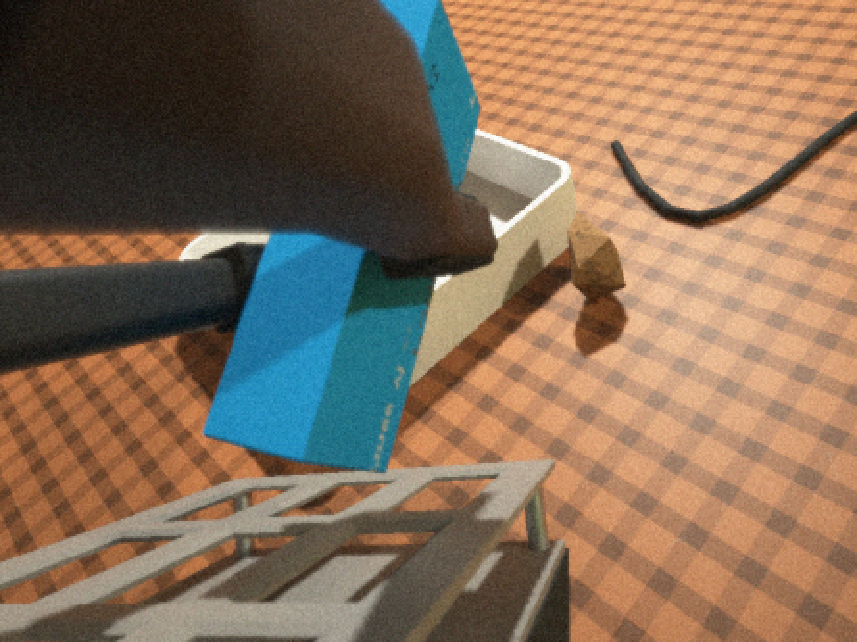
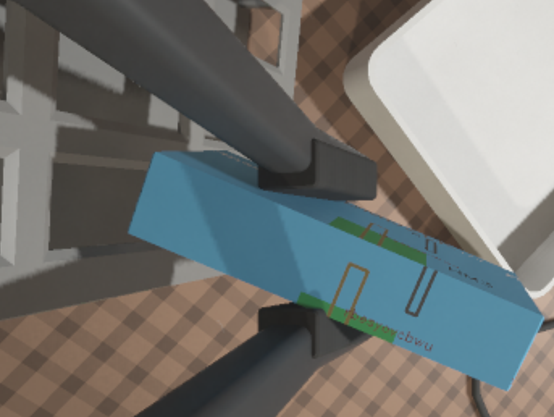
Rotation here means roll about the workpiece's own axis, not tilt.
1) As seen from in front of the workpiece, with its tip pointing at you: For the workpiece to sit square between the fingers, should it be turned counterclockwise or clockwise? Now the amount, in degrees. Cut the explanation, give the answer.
Counterclockwise, 11°
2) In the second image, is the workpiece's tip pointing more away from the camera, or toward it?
Away
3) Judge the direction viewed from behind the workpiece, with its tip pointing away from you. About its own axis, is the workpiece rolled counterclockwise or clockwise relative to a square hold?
Counterclockwise
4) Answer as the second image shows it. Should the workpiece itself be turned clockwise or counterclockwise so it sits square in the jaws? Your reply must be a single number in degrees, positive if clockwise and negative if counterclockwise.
+11
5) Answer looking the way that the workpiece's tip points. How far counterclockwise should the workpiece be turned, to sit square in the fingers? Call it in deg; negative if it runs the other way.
-11
